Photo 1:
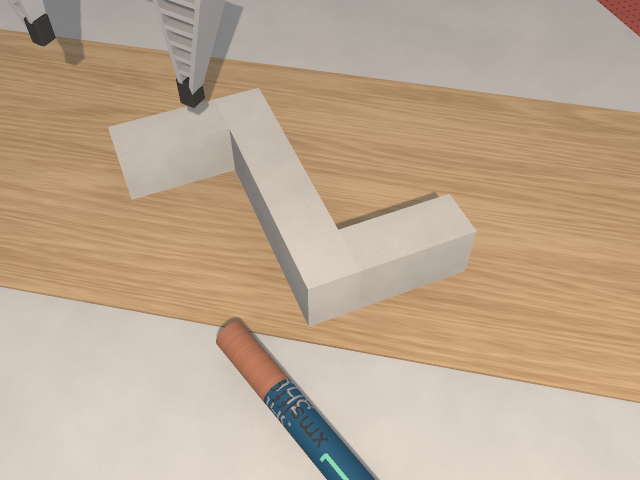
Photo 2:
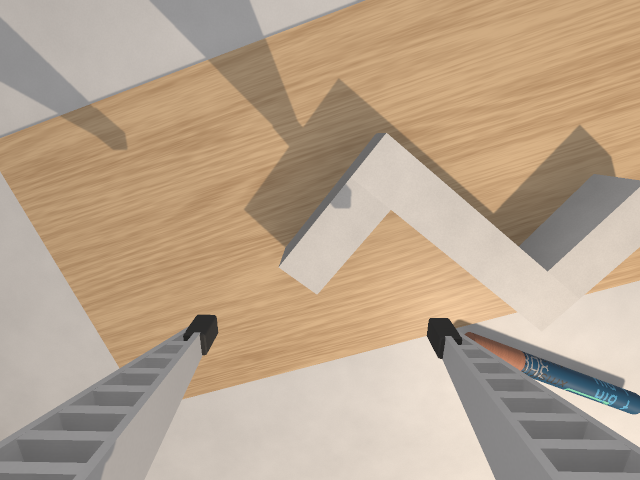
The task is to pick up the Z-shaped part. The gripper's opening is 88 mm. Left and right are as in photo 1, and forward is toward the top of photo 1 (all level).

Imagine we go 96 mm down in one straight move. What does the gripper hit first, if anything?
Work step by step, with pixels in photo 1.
Path of the gripper's tip: [115, 69] to [152, 196]
Height above the table: 88 mm to -7 mm
After 88 mm, a finger hits the table at [89, 153].
Answer: The table
